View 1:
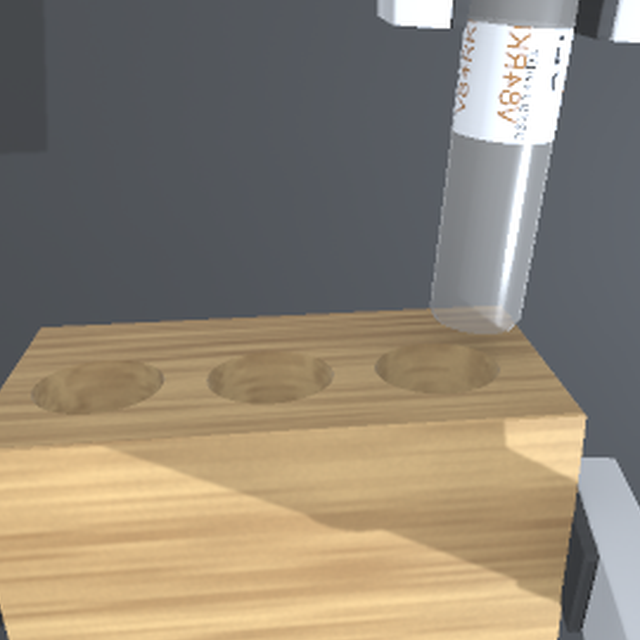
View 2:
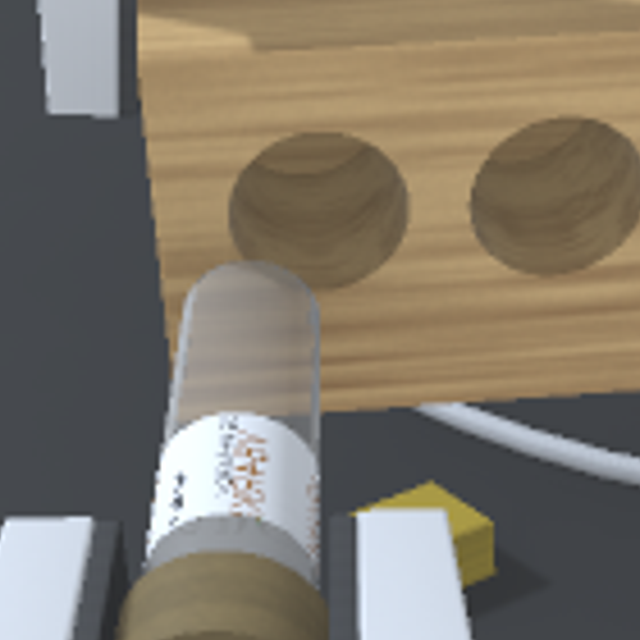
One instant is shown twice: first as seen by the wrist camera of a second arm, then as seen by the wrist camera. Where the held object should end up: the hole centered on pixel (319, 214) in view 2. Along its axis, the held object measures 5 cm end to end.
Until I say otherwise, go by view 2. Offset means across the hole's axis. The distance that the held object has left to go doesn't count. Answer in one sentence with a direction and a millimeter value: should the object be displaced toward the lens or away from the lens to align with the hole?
It should be displaced 7.6 mm toward the lens.
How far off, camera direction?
7.6 mm too far from the camera.
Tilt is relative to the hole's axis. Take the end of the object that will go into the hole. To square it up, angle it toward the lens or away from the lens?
Toward the lens
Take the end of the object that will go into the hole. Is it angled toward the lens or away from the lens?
Away from the lens
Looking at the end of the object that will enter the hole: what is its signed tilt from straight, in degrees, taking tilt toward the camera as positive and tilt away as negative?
-3°
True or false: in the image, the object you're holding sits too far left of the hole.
True
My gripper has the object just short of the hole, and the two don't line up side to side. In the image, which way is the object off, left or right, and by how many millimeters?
Left, 6.9 mm
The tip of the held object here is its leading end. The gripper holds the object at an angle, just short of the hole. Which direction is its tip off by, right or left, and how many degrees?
Right, 5 degrees
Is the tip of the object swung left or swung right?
It's swung right.
